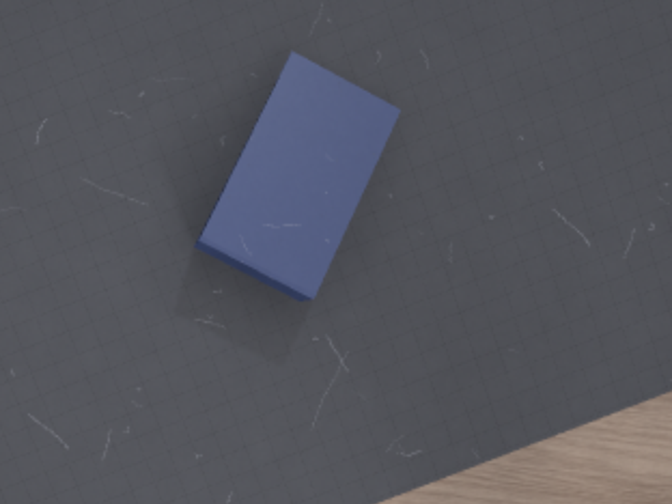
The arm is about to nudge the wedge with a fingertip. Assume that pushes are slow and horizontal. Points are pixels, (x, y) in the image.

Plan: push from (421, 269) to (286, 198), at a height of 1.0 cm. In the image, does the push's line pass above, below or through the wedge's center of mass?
Through it

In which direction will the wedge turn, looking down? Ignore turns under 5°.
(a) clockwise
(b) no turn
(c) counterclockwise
b
